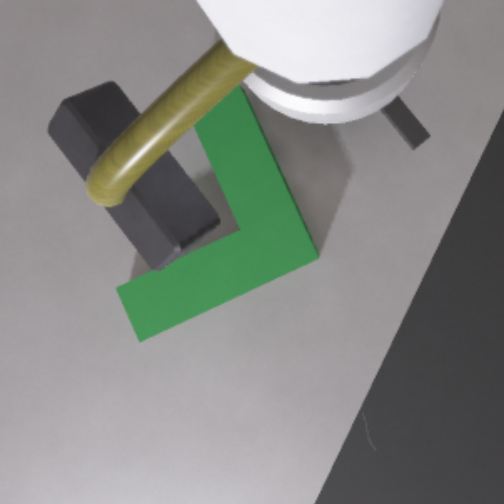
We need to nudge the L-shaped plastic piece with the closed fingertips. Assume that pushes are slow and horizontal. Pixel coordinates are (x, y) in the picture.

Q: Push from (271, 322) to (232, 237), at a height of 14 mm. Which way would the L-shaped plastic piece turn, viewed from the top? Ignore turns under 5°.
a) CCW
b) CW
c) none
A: c

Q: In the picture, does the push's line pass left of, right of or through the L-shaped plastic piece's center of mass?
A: Through it

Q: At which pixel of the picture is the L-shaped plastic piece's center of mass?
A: (229, 224)
